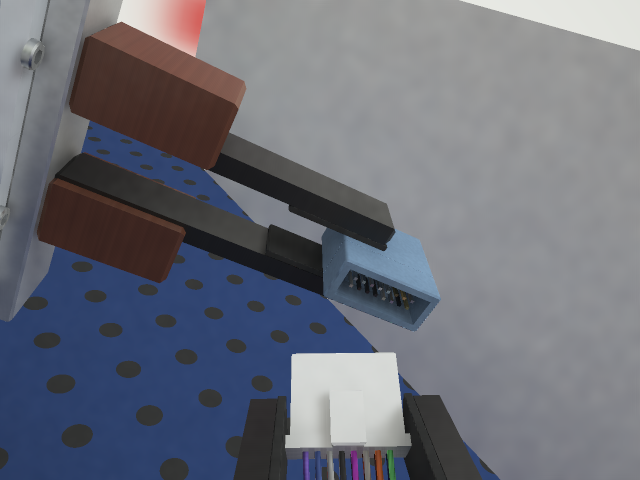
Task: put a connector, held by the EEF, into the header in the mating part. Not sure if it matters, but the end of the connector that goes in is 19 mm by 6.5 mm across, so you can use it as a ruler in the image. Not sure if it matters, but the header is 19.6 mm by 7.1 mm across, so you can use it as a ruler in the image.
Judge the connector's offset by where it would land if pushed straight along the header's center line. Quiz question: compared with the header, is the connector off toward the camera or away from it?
Away from it

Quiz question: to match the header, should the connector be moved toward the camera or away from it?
Toward it

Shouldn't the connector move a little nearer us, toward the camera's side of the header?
Yes

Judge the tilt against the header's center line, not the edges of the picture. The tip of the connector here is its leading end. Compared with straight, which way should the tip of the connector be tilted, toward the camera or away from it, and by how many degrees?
Away from the camera, 20.5°

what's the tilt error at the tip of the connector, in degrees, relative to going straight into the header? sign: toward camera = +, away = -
+20.5°

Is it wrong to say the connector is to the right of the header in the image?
Yes

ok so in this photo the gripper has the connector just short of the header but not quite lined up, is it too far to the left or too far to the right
too far to the left

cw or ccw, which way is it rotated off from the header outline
ccw

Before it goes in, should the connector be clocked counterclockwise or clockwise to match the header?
clockwise

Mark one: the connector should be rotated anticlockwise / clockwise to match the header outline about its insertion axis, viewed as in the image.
clockwise

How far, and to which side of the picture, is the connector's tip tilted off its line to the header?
3.0° to the right
